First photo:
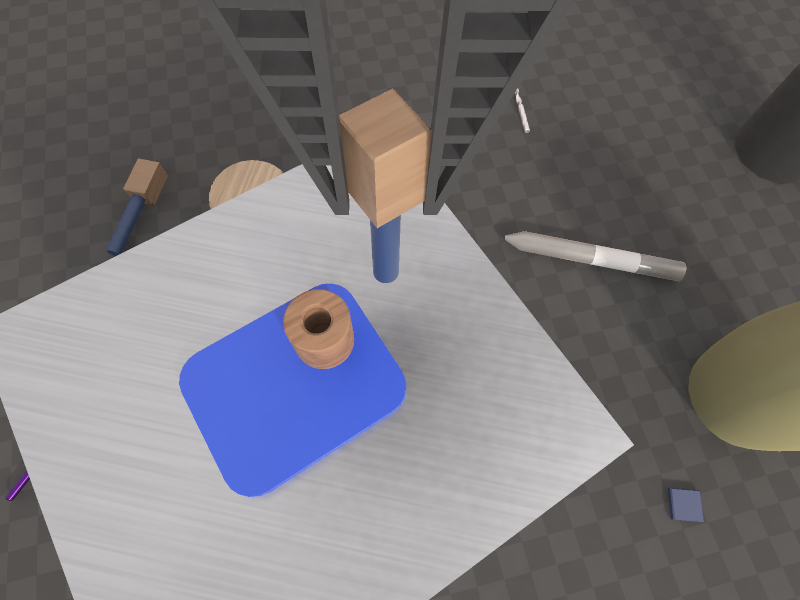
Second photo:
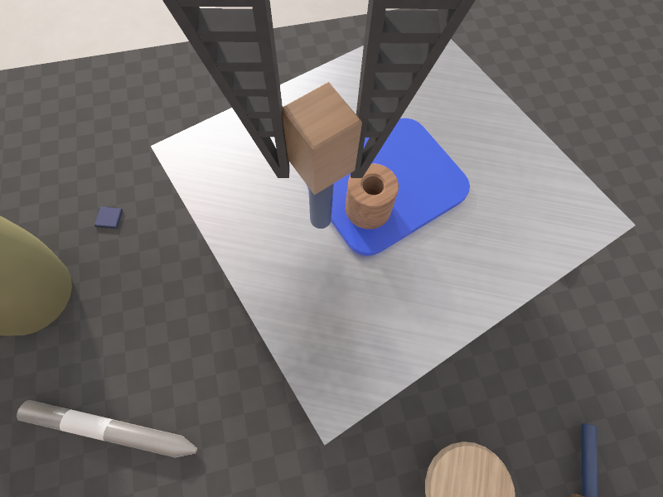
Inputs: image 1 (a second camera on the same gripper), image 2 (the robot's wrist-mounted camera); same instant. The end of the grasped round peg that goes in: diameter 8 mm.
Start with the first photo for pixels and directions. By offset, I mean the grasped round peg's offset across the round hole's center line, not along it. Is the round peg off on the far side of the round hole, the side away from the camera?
Yes
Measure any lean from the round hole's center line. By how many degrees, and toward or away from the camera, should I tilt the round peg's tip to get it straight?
3 degrees, away from the camera.
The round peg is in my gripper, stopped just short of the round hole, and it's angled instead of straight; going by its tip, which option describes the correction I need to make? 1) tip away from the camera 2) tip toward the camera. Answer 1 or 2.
1
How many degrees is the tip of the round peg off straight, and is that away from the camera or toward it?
3°, toward the camera
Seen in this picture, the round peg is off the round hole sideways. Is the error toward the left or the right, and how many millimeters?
Toward the right, 23.1 mm
